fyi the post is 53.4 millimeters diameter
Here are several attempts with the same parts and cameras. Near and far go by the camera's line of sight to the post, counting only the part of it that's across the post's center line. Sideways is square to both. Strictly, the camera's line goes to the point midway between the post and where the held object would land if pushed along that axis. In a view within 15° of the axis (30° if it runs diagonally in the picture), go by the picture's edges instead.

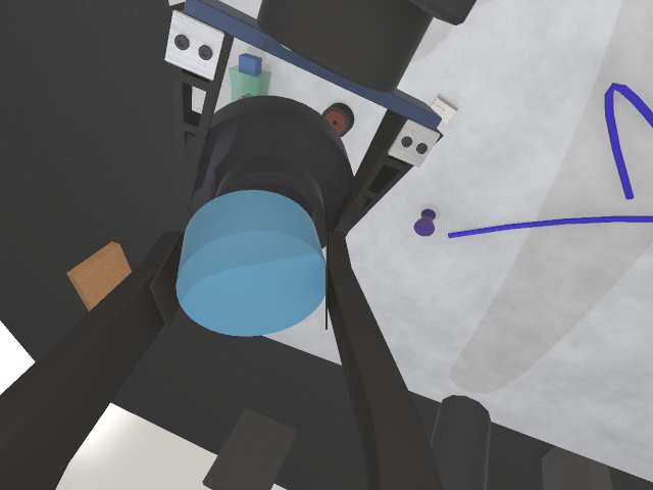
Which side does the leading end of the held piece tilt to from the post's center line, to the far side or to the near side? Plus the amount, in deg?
0°
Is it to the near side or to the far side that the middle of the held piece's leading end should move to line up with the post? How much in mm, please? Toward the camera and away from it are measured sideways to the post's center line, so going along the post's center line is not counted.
near side, 3 mm
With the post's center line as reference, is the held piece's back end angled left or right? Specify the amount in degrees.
right, 6°
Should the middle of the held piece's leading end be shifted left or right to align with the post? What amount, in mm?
right, 7 mm

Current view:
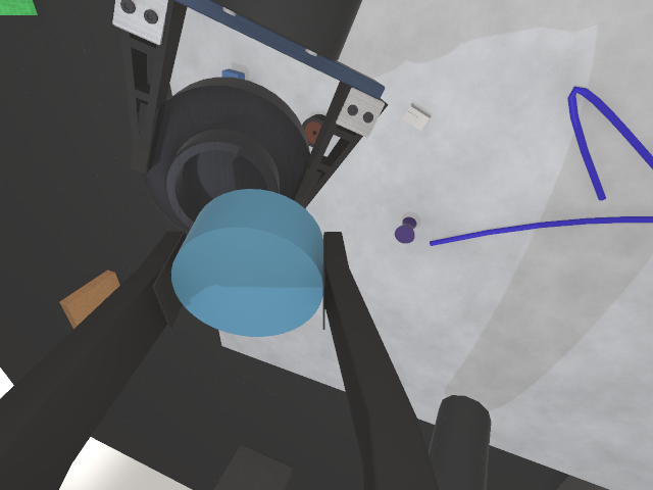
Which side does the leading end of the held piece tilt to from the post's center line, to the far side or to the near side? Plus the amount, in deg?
near side, 5°
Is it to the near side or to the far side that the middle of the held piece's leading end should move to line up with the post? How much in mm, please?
near side, 8 mm
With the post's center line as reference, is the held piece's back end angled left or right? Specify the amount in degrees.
left, 4°
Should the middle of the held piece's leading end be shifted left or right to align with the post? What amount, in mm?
left, 21 mm

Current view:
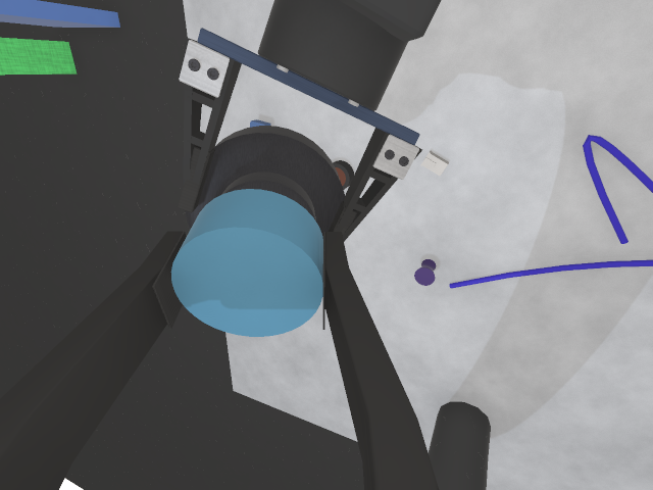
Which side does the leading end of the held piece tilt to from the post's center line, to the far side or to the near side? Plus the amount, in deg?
near side, 12°
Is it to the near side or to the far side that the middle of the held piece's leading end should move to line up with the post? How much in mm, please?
far side, 3 mm
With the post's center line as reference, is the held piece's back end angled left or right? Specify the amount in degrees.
left, 1°
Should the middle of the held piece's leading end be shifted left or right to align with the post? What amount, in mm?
right, 1 mm

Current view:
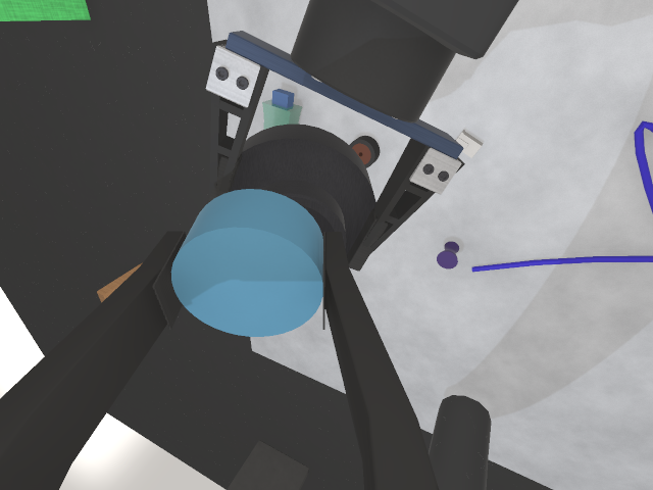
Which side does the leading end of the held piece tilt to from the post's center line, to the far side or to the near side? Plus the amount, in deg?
near side, 4°
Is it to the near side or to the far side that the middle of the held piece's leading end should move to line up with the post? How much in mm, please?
far side, 4 mm
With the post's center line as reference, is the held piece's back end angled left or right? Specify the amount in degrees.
0°
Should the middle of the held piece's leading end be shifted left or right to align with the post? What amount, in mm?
right, 15 mm

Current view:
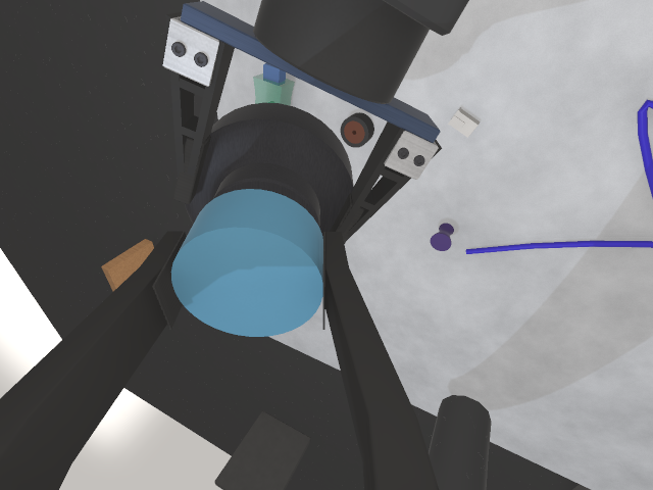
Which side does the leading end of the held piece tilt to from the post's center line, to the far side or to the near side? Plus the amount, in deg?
0°
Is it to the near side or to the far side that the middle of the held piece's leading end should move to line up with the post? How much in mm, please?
0 mm
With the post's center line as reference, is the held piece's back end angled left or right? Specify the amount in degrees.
0°
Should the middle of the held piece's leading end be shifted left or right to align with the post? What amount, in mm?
0 mm

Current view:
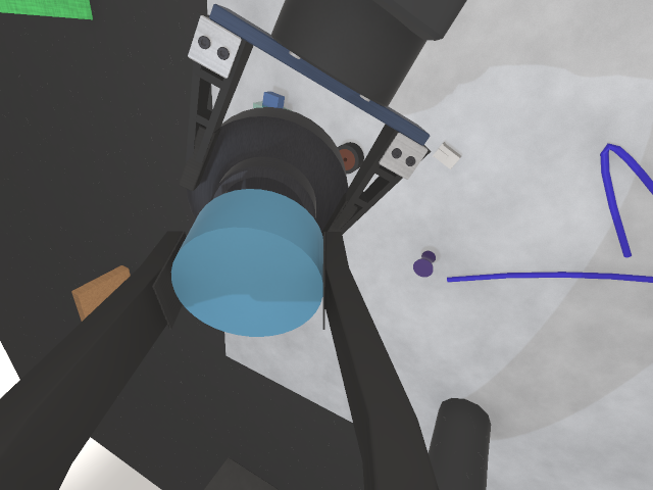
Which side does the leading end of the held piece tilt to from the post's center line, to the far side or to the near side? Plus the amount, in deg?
near side, 6°
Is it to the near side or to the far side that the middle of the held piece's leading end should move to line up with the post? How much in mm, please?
near side, 1 mm
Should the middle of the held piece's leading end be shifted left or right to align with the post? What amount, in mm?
left, 2 mm

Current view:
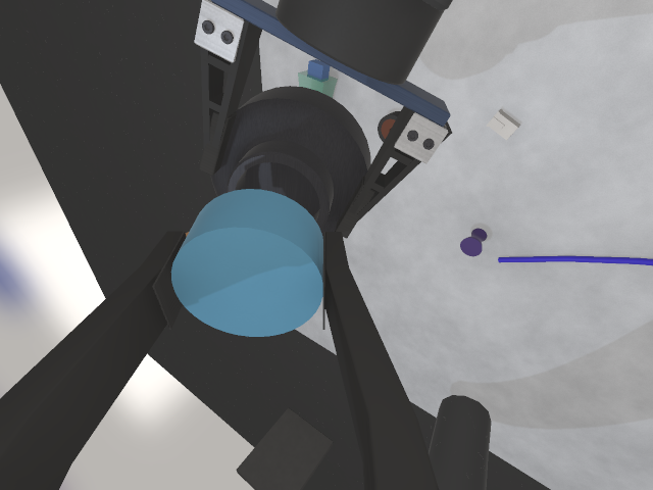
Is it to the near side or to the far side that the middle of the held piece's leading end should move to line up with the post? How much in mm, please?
near side, 5 mm
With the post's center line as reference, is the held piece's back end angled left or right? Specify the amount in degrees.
right, 8°

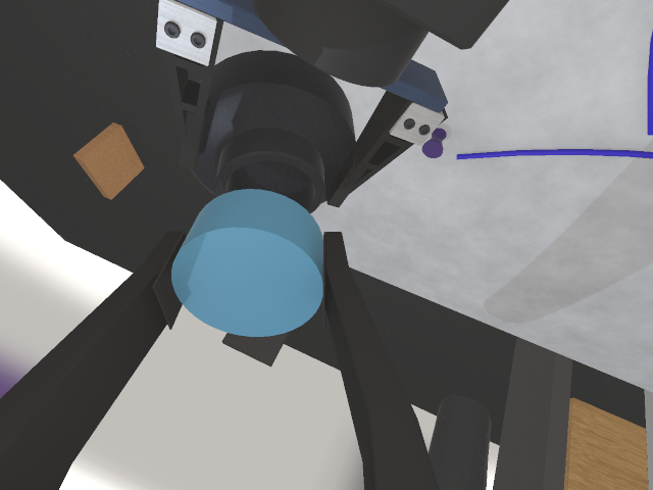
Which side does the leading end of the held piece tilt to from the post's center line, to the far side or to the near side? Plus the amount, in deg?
far side, 19°
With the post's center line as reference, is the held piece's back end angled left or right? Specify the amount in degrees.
left, 6°
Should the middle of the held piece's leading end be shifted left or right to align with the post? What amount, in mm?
right, 4 mm
